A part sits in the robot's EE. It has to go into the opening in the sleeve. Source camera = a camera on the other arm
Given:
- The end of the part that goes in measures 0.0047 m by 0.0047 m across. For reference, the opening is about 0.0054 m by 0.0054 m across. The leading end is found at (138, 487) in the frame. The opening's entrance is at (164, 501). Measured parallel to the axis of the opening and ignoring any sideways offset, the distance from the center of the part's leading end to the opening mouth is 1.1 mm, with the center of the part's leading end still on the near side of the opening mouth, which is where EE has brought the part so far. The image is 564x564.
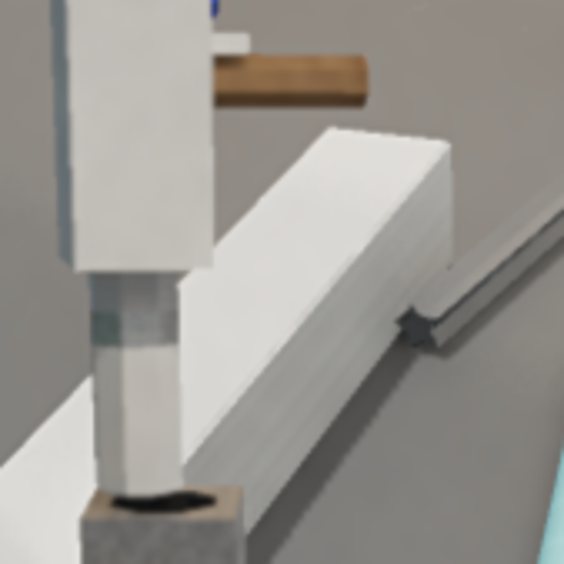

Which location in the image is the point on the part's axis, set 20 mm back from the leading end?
(130, 122)
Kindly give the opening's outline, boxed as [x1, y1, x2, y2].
[115, 490, 212, 512]
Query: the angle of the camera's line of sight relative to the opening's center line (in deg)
77 deg
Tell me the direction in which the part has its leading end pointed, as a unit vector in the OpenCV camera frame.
[0.00, 0.97, 0.26]
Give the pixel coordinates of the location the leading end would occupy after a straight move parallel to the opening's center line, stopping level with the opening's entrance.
(139, 505)
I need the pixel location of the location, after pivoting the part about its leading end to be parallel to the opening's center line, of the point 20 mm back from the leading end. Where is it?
(127, 122)
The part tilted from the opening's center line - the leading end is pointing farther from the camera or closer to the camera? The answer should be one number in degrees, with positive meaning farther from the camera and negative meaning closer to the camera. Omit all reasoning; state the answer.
-2
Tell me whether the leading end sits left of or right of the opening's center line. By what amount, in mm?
Left, 1.4 mm
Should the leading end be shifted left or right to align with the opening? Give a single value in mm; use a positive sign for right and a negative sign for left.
1.4
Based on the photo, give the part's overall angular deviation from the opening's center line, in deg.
2 deg
